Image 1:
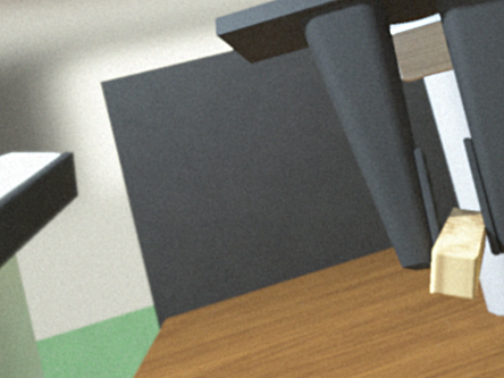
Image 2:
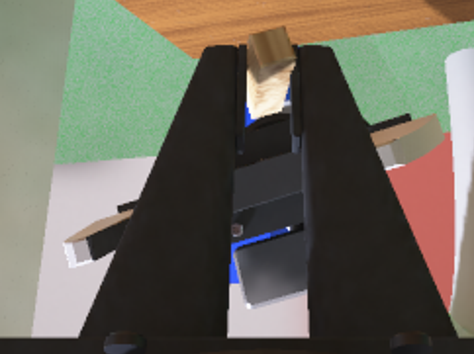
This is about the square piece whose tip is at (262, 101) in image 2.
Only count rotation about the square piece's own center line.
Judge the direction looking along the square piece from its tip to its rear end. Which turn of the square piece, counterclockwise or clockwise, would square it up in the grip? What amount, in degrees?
17.9 deg counterclockwise

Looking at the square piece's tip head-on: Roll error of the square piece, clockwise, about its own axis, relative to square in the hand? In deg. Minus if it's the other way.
17.9

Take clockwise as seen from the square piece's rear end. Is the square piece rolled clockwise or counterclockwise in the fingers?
Counterclockwise

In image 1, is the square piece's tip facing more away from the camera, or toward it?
Toward

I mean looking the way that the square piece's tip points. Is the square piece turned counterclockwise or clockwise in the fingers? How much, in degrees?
17.9 deg counterclockwise
